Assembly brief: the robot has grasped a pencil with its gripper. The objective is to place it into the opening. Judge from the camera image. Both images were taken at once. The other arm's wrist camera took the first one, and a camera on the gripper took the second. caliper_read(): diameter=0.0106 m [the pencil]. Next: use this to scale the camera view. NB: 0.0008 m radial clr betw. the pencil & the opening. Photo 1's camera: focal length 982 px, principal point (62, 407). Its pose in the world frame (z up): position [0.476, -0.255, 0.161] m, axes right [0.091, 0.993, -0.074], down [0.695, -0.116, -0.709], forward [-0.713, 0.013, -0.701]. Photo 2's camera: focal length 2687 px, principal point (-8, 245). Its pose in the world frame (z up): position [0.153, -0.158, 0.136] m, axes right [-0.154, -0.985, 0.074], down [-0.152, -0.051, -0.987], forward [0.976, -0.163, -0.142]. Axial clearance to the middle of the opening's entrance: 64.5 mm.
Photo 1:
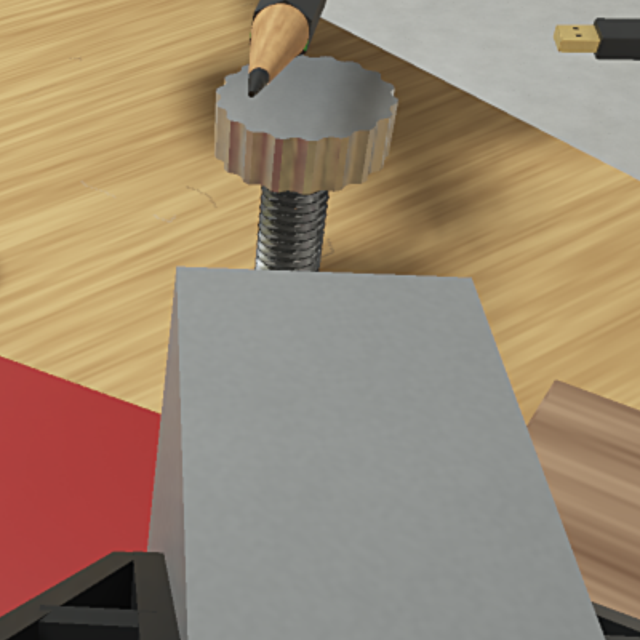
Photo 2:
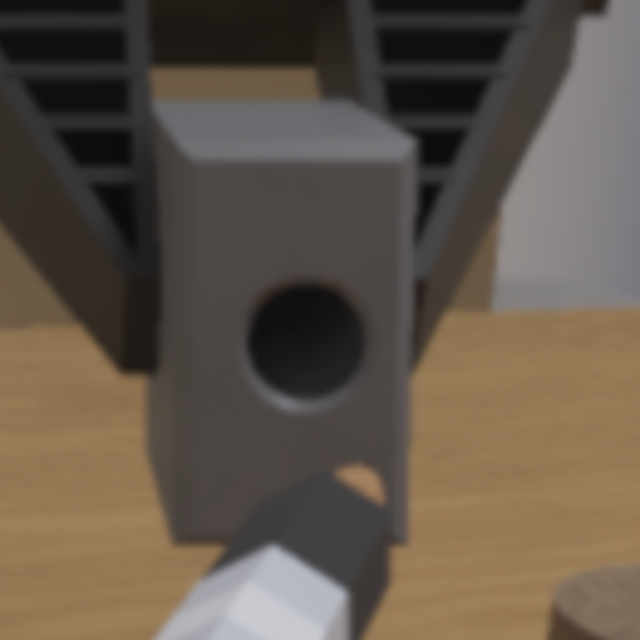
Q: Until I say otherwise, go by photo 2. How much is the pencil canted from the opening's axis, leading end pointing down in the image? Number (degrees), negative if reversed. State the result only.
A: -1
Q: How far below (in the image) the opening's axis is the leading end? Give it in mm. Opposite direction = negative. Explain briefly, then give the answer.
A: Leading end at (369, 469), opening at (307, 343)
Gap along the axis ≈ 64.5 mm
Pushed straight in, it lands at (280, 331)
Its miss has a component of 12.0 px up in the image
Scale that way ≈ 9.82 px/mm
Offset = 12.0 / 9.82 = 1.2 mm
So: -1.2
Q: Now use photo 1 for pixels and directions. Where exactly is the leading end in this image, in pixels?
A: (251, 94)
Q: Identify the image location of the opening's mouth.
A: (269, 425)
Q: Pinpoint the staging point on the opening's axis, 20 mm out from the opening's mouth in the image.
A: (254, 296)
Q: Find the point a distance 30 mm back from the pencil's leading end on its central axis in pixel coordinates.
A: (288, 13)
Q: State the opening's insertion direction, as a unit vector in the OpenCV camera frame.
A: [-0.06, 0.71, -0.70]
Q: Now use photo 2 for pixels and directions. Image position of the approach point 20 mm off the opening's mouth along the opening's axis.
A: (332, 379)
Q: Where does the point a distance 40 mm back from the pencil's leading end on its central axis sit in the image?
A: (279, 616)
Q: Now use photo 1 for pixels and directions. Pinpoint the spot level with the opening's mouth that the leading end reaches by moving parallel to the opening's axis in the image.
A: (299, 417)
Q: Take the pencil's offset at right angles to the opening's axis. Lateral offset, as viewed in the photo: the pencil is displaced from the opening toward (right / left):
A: Right
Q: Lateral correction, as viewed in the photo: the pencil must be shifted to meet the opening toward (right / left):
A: Left
